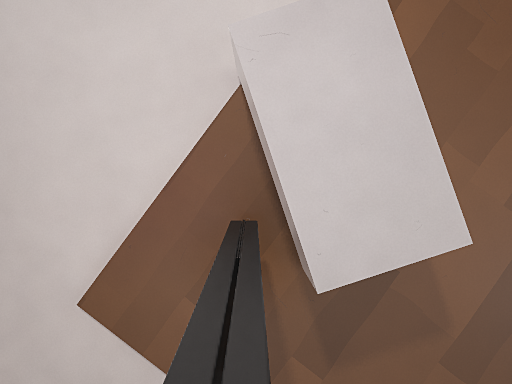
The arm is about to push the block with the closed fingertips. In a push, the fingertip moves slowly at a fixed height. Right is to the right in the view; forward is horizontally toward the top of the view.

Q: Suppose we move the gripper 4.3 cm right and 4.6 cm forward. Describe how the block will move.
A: It slides along with almost no turn.
